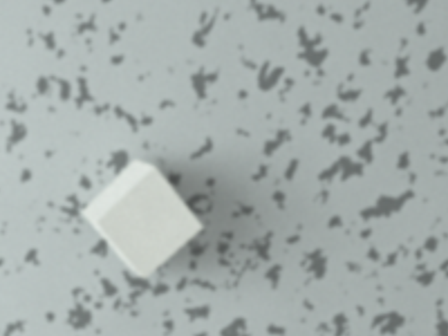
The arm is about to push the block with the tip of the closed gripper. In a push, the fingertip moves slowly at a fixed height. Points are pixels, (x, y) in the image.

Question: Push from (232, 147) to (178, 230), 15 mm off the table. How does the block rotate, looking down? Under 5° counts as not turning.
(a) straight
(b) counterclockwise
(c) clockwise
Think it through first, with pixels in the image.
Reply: In the image, it goes mostly down.
The center of mass is at (139, 219). Projected to the push's height, it's at (145, 222).
The push's line passes right of the center of mass.
Pushing down, right of the center of mass, turns it clockwise.
Answer: c
